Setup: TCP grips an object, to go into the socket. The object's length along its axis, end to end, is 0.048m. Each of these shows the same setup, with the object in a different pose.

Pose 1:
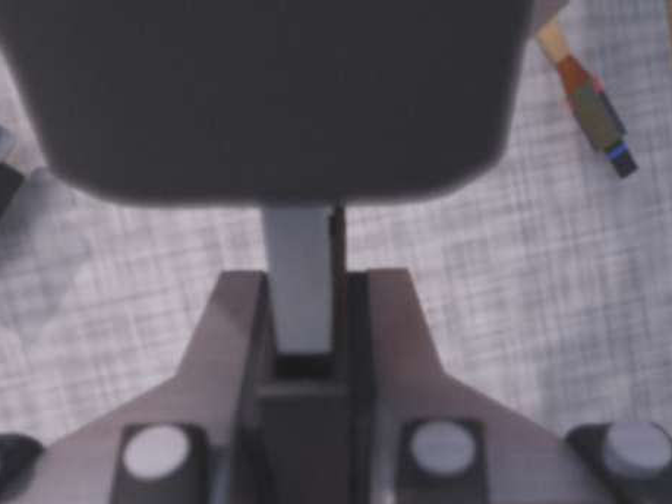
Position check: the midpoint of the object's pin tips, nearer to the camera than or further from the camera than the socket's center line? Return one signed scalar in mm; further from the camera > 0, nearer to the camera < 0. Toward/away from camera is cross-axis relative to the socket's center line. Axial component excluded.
0.2
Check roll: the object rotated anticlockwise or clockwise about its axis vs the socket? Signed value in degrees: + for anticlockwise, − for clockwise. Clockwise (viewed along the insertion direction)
0
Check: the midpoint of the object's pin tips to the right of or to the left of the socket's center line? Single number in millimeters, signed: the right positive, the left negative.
0.3
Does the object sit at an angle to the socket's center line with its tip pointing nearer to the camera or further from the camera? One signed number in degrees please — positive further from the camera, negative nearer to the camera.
0
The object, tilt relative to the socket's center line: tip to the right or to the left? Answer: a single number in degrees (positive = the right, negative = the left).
0
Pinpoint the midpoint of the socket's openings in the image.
[309, 274]

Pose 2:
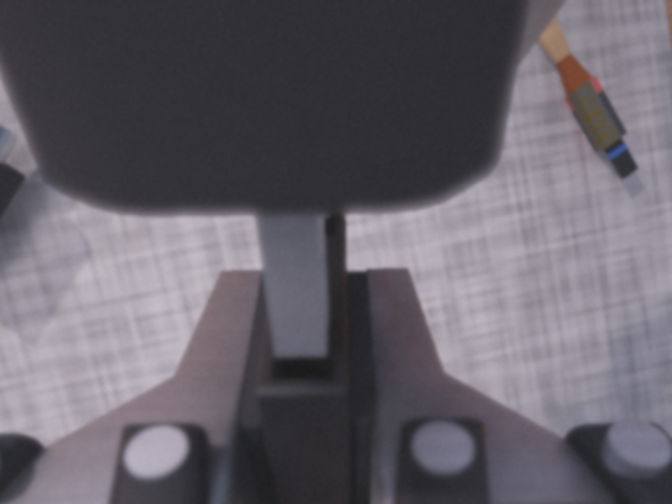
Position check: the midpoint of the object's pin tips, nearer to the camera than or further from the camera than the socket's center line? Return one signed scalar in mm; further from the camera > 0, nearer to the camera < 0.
0.0
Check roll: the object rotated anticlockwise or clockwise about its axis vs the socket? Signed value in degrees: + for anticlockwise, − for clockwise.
0
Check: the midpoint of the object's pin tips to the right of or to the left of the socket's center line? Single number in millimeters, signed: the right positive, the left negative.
0.0
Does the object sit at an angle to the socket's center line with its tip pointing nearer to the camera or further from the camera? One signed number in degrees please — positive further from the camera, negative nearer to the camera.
0
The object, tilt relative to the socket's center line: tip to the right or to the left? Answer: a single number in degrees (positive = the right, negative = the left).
0
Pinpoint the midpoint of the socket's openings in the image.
[309, 274]

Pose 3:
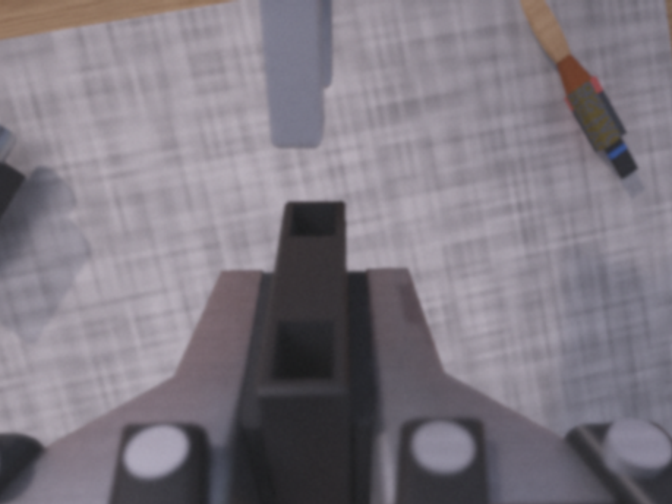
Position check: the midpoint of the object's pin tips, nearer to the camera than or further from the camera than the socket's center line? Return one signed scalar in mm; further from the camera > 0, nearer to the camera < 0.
12.3
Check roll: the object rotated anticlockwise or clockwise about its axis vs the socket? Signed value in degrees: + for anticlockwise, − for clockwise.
-1
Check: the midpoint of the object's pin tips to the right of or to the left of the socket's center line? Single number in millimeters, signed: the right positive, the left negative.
1.0
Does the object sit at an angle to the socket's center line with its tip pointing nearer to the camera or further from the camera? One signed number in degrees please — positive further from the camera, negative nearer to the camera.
-5
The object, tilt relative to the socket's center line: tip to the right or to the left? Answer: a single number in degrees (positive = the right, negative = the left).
-1
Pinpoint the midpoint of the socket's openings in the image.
[309, 274]

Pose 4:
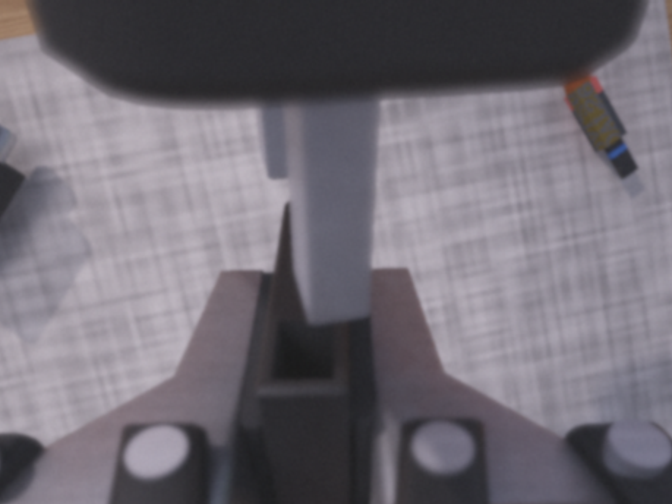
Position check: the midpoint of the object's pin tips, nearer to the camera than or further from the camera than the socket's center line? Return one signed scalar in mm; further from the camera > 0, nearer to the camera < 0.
-3.5
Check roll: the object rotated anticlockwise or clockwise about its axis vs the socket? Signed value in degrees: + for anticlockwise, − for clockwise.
13
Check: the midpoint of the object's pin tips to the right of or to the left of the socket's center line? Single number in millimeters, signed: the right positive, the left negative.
-0.2
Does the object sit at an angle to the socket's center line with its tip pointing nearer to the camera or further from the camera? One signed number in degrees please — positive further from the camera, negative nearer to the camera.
0
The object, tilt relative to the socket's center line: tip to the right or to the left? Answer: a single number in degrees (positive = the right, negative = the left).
-1
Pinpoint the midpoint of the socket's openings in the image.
[309, 274]

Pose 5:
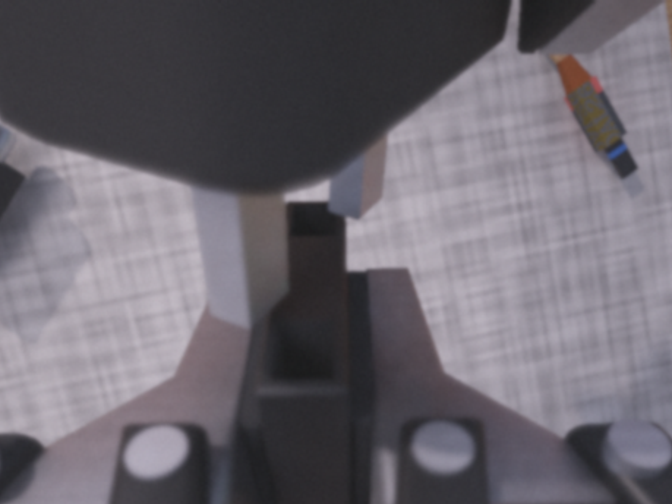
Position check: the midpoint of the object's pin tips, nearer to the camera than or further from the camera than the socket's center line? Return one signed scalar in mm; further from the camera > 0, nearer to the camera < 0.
3.1
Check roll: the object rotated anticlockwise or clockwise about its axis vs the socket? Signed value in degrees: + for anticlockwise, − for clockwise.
-26
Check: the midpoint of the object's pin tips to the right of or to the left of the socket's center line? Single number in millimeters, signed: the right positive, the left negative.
0.3
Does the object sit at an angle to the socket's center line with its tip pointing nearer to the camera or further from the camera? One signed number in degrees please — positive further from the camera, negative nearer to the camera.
-1
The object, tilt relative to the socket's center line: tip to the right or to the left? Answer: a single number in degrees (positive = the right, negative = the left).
-3
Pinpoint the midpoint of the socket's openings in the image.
[309, 274]
